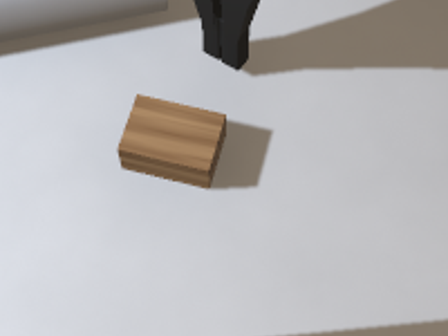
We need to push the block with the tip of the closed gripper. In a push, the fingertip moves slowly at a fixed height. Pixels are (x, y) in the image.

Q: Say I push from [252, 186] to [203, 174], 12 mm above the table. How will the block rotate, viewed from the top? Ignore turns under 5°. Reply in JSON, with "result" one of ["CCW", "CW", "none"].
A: {"result": "CW"}

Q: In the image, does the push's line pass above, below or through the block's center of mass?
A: Below it

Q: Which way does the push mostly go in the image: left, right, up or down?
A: left
